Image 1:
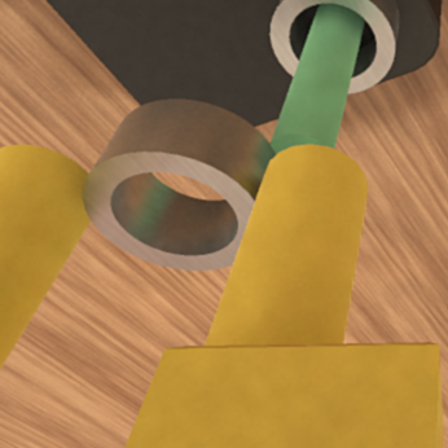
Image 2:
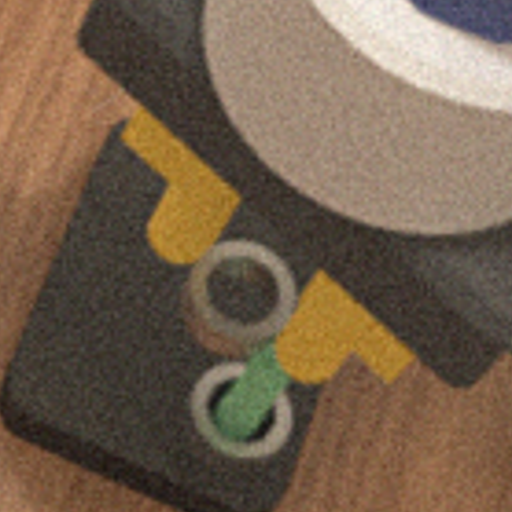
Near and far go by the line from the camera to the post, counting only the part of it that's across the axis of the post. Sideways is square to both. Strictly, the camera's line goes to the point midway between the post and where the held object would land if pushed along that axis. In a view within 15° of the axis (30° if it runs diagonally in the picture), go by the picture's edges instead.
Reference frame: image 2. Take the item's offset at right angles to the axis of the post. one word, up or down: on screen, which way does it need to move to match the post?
down

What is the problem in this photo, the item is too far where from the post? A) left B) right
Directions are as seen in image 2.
A
